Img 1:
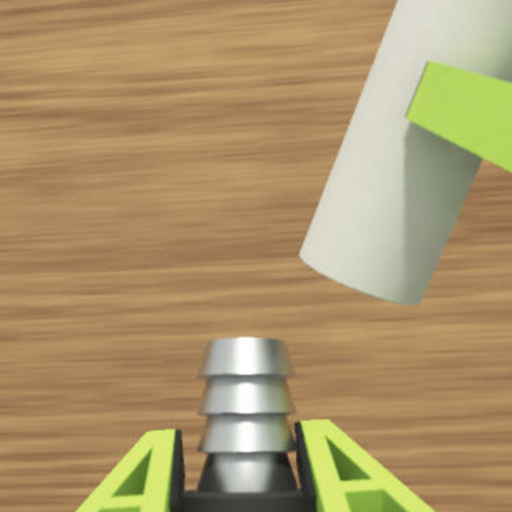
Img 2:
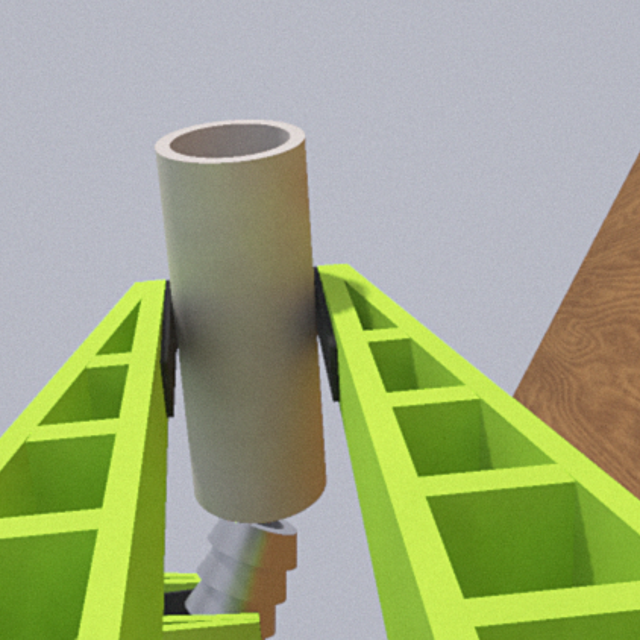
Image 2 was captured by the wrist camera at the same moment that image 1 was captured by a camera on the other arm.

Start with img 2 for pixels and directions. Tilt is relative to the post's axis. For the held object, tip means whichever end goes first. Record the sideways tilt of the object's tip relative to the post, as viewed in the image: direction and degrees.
Right, 19°
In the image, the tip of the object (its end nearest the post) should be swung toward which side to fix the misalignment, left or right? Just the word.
left
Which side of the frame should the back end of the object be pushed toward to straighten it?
Right
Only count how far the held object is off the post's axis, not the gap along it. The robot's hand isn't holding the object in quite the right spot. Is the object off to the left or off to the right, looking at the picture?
It's off to the left.
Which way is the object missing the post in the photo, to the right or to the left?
It's missing it to the left.
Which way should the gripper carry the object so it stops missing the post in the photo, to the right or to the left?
It should carry it to the right.
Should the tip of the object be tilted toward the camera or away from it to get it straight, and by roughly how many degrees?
Toward the camera, 24°
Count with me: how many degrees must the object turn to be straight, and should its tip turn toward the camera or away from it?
24 degrees, toward the camera.
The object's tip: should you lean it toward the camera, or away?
toward
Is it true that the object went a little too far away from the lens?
No
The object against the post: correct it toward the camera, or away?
away
